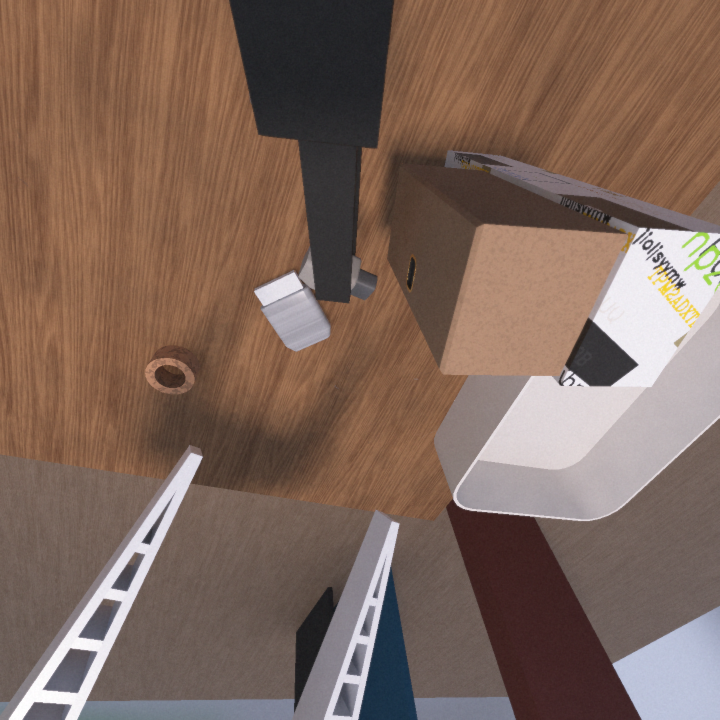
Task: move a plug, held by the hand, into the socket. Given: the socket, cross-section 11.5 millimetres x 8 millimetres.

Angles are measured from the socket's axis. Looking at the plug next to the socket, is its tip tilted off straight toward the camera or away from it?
Its tip is tilted off away from the camera.
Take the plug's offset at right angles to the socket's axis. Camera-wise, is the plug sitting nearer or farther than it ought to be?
farther
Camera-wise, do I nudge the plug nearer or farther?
nearer
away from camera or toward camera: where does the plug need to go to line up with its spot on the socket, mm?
toward camera, 11.8 mm
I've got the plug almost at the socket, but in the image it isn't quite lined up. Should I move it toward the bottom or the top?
top
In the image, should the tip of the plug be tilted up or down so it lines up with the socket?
up
